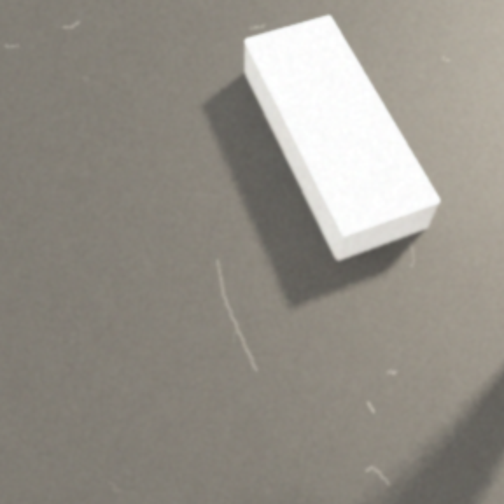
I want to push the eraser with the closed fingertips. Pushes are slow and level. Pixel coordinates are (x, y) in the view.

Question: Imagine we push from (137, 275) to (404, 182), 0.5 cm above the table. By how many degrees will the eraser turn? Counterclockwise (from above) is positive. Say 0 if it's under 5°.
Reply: 43
